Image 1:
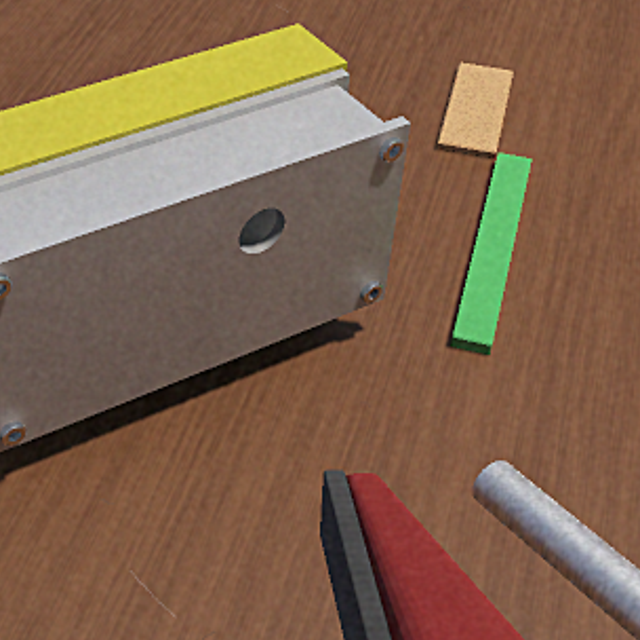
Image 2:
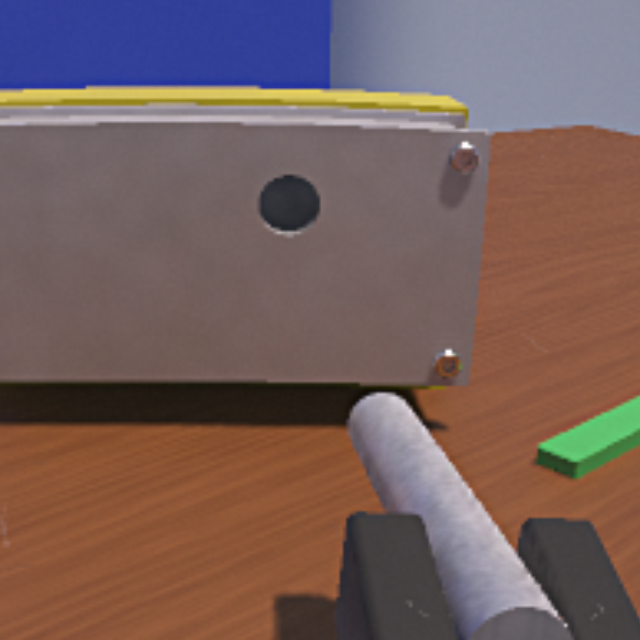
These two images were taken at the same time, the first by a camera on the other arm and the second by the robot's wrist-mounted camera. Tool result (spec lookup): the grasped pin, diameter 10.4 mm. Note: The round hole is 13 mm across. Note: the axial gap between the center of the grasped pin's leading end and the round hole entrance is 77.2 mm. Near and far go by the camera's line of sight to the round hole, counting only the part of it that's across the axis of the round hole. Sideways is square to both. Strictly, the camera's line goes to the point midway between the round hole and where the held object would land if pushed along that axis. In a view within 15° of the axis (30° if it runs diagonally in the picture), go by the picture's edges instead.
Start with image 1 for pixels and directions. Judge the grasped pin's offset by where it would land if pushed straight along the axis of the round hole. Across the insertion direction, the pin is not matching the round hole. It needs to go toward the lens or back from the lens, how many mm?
Toward the lens, 19.0 mm.

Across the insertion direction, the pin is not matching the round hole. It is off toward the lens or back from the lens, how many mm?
Back from the lens, 19.0 mm.

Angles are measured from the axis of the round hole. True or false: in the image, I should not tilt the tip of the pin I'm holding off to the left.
True

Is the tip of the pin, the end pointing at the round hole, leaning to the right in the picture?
No

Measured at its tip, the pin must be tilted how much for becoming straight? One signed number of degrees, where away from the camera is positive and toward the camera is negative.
-7.3°

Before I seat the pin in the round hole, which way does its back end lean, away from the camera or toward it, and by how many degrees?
Toward the camera, by 7.3 degrees.
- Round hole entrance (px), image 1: [262, 231]
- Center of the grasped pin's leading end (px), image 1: [491, 481]
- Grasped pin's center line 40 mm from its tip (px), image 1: [635, 602]
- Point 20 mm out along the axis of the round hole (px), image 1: [309, 278]
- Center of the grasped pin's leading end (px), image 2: [381, 426]
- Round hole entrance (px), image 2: [289, 205]
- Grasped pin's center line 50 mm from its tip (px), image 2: [447, 537]
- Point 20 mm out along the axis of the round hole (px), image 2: [297, 227]
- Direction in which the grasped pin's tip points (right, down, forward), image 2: [0.03, -0.36, 0.93]
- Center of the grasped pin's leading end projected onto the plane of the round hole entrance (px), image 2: [329, 283]
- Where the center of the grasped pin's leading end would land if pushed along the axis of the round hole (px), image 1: [288, 273]

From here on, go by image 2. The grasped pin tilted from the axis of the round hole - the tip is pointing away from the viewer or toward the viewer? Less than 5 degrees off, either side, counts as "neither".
Away

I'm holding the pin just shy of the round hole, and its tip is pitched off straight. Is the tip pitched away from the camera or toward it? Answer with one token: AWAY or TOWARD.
AWAY

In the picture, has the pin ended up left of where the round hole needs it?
No

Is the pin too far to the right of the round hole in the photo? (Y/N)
Y
